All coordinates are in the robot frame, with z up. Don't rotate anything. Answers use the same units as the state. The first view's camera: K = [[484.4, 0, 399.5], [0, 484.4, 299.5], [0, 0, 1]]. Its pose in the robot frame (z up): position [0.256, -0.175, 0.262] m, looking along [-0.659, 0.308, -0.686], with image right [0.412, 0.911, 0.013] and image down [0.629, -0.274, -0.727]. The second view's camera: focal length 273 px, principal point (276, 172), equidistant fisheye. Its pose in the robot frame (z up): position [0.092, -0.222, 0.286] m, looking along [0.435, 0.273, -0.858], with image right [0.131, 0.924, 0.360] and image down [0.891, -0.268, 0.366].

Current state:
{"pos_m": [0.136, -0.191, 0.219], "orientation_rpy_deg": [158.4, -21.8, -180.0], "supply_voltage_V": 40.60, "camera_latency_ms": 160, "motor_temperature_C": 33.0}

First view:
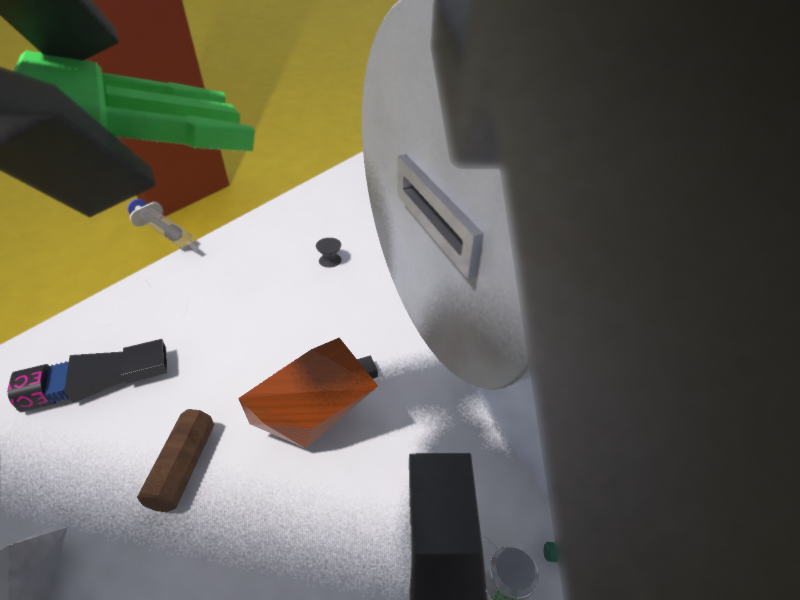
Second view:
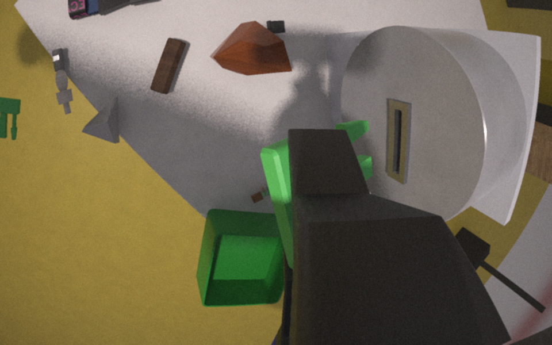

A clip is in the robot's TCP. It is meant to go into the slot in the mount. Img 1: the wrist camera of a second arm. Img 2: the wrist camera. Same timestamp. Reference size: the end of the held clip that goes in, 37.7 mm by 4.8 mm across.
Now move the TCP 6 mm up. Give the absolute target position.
[0.136, -0.191, 0.225]
